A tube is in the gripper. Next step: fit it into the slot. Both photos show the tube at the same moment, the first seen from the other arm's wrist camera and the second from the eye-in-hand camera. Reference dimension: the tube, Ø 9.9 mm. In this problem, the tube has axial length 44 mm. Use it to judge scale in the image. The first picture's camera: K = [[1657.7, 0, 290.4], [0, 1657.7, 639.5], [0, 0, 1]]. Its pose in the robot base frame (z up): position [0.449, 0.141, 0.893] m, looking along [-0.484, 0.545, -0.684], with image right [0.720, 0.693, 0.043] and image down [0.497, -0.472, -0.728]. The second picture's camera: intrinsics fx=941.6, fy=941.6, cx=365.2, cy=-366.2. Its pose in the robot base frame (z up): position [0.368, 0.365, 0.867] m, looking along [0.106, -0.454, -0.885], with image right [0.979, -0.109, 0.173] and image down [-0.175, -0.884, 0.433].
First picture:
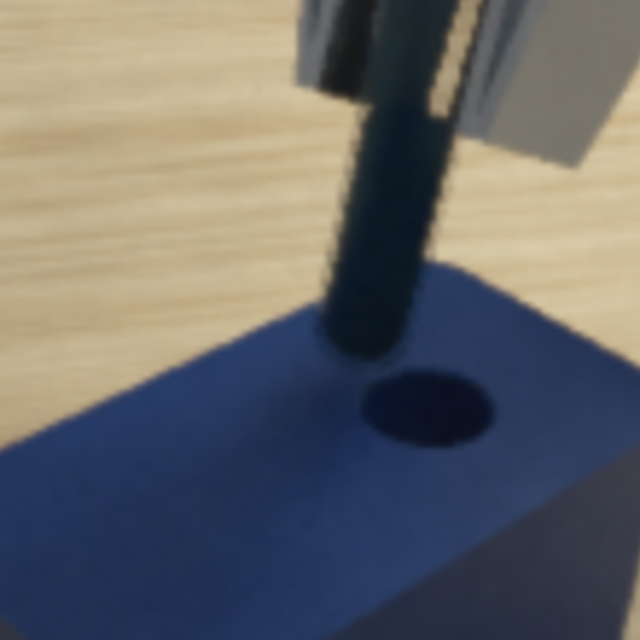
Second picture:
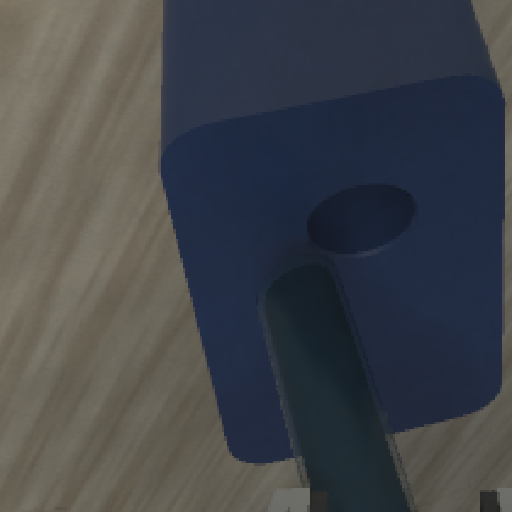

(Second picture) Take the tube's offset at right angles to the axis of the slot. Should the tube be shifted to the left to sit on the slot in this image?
No

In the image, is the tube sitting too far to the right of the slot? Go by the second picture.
No

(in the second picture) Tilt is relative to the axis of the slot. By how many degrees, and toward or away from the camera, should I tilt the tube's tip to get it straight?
2.2 degrees, away from the camera.

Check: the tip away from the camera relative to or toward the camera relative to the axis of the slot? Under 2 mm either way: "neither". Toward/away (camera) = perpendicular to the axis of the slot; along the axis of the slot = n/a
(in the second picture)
neither

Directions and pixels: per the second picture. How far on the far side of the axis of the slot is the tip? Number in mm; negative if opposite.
+1.3
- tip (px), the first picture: [359, 339]
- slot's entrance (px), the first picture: [427, 406]
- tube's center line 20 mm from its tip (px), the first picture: [398, 175]
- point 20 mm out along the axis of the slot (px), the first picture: [448, 225]
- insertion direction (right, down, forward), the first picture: [-0.04, 0.73, 0.68]
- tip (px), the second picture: [294, 279]
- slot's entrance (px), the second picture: [361, 222]
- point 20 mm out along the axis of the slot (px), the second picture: [395, 417]
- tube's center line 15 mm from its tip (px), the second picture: [338, 425]
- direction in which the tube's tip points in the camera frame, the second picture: [-0.36, -0.43, 0.83]
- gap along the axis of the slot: 4.0 mm
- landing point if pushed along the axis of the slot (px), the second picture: [291, 244]
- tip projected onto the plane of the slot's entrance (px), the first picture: [356, 373]

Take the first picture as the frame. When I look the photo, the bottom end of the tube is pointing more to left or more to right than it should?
left

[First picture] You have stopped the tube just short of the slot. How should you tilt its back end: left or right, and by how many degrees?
Left, 6.8°
